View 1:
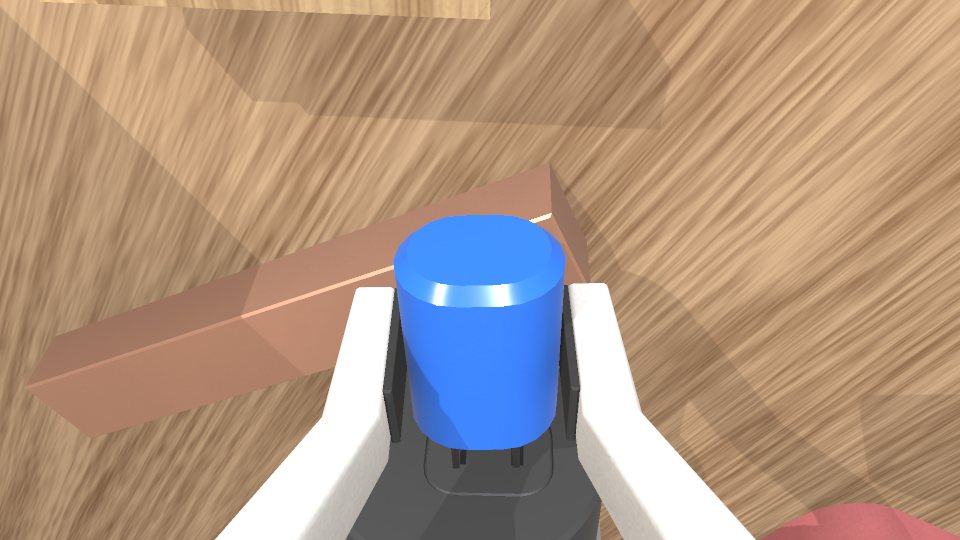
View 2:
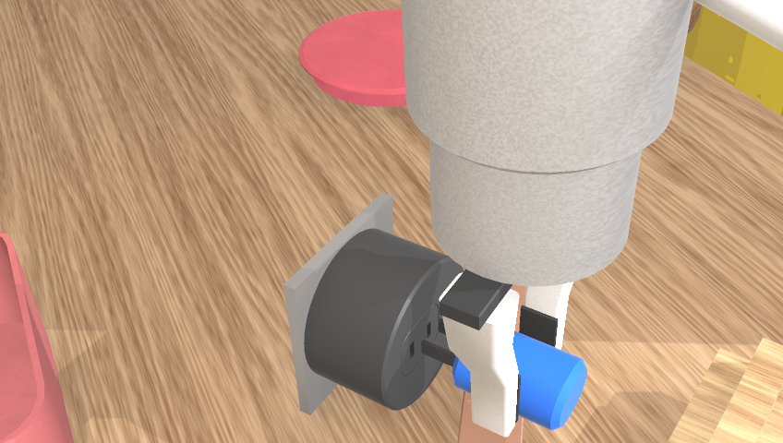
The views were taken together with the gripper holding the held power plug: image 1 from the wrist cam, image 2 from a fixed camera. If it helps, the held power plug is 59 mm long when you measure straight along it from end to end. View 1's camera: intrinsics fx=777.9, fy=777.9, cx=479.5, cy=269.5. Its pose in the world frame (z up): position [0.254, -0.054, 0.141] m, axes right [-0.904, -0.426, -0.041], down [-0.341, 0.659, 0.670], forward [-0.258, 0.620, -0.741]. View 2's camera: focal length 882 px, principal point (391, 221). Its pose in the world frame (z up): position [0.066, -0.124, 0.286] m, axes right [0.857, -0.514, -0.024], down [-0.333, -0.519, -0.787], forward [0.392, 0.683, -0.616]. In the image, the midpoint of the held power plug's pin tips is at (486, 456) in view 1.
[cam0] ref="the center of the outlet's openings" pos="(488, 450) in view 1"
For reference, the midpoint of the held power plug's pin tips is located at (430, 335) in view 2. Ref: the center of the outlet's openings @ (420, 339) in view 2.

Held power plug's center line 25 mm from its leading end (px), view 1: (483, 380)
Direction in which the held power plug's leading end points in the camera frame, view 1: [0.03, 0.75, 0.66]
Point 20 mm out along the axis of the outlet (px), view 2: (466, 359)
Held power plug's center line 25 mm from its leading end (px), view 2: (488, 360)
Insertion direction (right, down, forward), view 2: [-0.84, -0.31, 0.43]
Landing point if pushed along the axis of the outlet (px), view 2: (421, 331)
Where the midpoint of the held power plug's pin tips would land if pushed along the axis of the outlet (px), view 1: (486, 467)
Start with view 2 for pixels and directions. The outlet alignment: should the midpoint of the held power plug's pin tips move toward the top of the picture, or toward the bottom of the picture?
Down
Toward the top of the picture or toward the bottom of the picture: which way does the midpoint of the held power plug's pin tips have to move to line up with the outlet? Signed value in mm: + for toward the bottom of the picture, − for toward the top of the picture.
3
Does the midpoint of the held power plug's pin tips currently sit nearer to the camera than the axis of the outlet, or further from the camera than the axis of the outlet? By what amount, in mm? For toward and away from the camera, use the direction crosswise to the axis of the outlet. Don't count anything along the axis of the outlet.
Nearer, 3 mm
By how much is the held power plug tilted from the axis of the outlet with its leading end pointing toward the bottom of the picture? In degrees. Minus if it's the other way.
0
